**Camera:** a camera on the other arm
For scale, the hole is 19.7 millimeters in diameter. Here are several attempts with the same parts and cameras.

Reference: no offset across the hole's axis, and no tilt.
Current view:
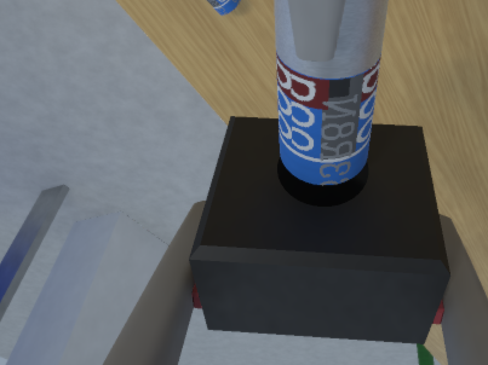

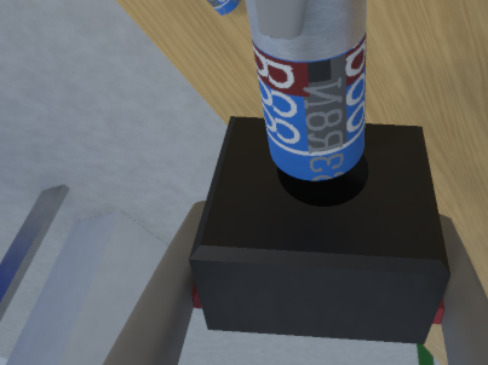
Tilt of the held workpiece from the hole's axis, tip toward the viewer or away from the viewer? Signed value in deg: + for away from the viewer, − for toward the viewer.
0
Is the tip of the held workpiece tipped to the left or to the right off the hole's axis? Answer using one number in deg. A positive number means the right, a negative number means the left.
4
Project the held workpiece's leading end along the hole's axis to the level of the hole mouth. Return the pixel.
[315, 181]

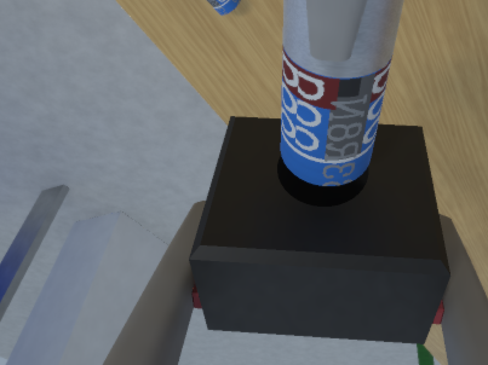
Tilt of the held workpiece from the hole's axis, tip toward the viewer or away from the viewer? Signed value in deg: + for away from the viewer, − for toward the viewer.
1
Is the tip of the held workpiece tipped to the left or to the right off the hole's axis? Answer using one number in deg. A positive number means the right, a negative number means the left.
-2
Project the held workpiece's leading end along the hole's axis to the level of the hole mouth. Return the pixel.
[324, 174]

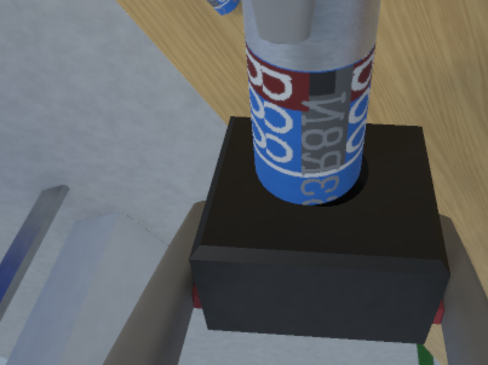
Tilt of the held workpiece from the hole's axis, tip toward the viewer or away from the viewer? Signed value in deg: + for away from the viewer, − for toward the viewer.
-1
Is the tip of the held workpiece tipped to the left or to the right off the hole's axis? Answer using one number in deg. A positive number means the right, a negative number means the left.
0
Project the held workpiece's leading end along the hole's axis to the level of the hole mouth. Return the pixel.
[307, 214]

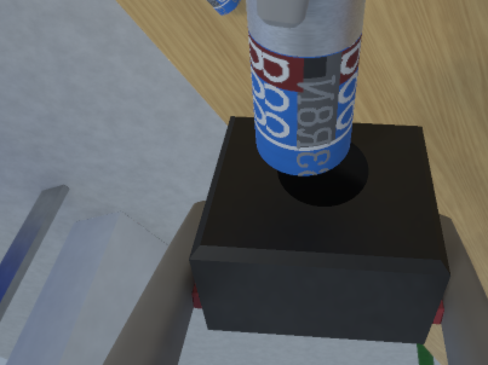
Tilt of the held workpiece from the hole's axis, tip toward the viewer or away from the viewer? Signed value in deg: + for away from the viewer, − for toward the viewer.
0
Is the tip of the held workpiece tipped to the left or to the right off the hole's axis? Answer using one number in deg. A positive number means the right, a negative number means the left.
0
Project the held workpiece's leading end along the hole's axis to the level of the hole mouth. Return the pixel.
[303, 177]

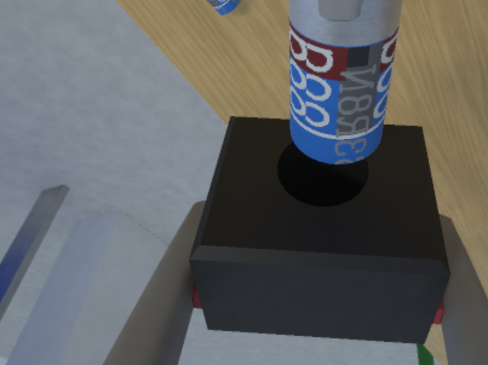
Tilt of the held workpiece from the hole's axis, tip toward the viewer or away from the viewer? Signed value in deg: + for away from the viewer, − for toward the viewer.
0
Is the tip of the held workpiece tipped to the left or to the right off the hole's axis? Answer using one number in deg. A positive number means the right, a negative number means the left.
0
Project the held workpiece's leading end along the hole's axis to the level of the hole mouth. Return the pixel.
[333, 167]

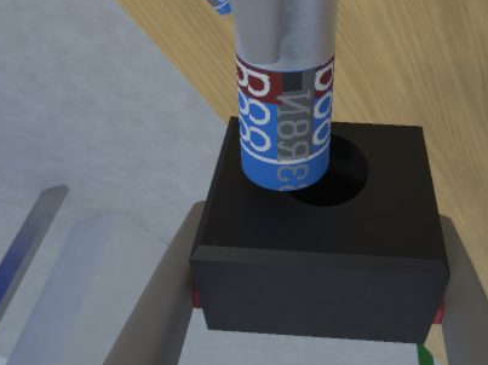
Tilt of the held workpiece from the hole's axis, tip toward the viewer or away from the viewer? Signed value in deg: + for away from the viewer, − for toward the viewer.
-9
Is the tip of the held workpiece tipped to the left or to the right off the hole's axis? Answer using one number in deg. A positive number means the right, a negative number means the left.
-1
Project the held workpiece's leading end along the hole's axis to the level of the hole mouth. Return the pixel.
[285, 167]
